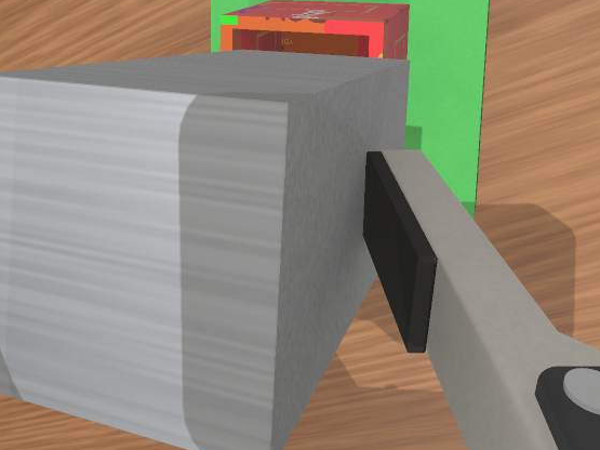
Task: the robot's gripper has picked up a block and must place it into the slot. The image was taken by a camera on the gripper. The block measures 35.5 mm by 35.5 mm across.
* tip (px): [318, 138]
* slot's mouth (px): [296, 100]
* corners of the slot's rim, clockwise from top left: [232, 28], [369, 35], [363, 175], [231, 158]
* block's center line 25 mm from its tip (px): [283, 158]
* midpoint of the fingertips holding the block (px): [197, 189]
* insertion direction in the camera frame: [0.39, -0.17, 0.90]
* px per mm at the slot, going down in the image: 3.7
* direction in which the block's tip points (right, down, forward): [0.40, -0.05, 0.92]
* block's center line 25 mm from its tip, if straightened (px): [284, 174]
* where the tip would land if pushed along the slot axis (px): [351, 102]

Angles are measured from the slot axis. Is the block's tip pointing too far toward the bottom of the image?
Yes

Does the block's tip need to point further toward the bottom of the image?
No

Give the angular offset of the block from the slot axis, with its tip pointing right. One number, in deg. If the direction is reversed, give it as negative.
0

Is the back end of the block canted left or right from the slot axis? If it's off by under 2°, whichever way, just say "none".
none

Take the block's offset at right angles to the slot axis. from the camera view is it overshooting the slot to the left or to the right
to the right

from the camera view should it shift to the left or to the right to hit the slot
to the left
